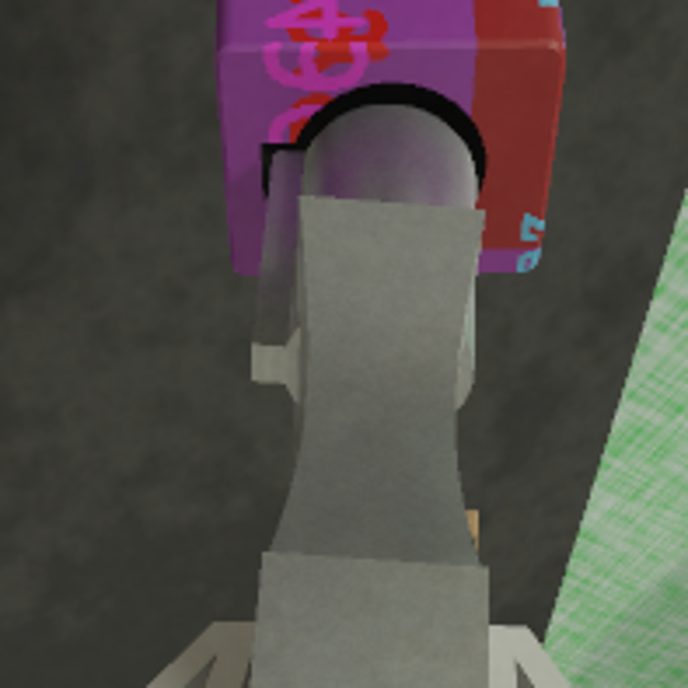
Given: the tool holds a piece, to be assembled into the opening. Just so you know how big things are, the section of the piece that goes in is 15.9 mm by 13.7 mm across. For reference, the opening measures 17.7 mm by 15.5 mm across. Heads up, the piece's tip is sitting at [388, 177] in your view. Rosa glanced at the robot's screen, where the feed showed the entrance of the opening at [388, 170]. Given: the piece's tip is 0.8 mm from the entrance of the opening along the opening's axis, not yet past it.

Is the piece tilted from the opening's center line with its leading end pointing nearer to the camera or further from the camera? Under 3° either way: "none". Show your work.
Leading end at [388, 177]
30 mm back along its center line: [373, 469]
If it were straight, that would be at [403, 471]
The difference has a component of 3.0 px nearer to the camera
At about 9.83 px/mm, that's 3.0 / 9.83 = 0.3 mm
Its rear end leans asin(0.3 / 30) = 1° that way, so its leading end points further from the camera
=> none
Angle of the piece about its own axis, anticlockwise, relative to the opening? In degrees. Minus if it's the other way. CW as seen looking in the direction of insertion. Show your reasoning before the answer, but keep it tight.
Across its leading end, its midline runs from [292, 170] to [484, 184]
Matched to the opening, that would run from [292, 174] to [484, 180]
So it's rolled about 3° clockwise
=> -3
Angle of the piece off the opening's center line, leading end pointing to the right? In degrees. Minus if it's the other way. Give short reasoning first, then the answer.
Leading end at [388, 177]
30 mm back along its center line: [373, 469]
If it were straight, that would be at [403, 471]
The difference has a component of 30.2 px to the left
At about 14.57 px/mm, that's 30.2 / 14.57 = 2.1 mm
Its rear end leans asin(2.1 / 30) = 4° that way, so its leading end points to the right
=> 4
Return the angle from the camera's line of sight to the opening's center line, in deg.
38°
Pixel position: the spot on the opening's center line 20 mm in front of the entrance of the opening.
[397, 356]
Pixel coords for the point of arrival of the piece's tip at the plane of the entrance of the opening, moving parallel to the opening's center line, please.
[388, 170]
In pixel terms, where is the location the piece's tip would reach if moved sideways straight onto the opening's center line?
[388, 176]
